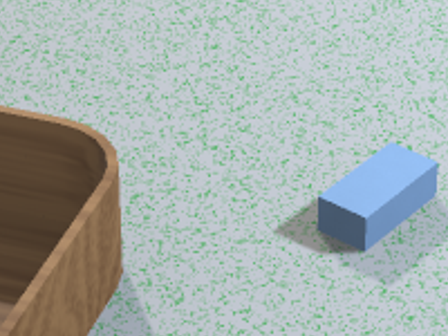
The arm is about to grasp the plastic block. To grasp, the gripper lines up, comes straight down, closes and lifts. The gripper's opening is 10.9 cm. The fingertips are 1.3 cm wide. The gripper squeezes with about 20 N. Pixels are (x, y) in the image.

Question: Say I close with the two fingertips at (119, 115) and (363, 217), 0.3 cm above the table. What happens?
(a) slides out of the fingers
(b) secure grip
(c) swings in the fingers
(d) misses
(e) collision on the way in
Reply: e
